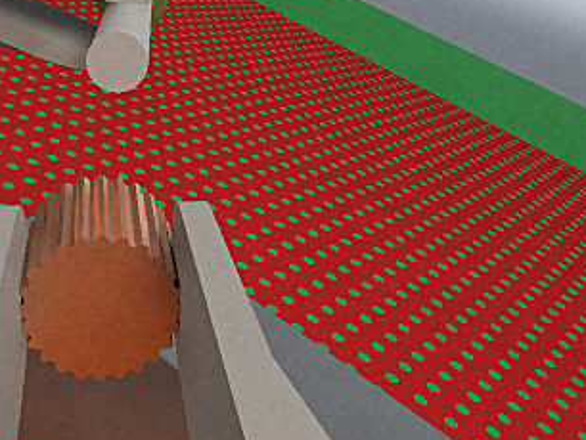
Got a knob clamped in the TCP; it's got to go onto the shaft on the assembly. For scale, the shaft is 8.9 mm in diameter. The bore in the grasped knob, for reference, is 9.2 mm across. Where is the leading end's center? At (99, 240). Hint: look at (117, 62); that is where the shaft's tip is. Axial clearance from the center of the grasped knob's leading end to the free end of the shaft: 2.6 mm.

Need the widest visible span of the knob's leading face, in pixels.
132
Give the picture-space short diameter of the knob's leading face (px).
117
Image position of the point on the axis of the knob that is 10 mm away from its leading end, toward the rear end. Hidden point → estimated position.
(100, 273)
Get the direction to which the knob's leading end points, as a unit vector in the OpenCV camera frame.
[-0.03, -0.34, 0.94]
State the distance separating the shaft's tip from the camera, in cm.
11.7 cm
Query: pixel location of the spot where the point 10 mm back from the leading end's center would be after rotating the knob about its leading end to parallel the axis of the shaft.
(94, 270)
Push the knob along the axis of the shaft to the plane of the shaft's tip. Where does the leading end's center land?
(100, 233)
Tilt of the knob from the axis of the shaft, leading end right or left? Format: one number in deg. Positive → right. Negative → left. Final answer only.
-5
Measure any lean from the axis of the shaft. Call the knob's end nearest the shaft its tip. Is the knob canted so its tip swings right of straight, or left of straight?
Left
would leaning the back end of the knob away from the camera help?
no
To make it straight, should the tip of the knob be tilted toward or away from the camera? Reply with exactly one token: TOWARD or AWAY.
AWAY
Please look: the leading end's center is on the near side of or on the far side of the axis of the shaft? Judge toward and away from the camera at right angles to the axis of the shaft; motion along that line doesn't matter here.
Far side
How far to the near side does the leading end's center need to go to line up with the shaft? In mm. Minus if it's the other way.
26.8
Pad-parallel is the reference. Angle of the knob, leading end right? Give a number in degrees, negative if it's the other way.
0
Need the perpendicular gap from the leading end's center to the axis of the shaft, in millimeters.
26.9
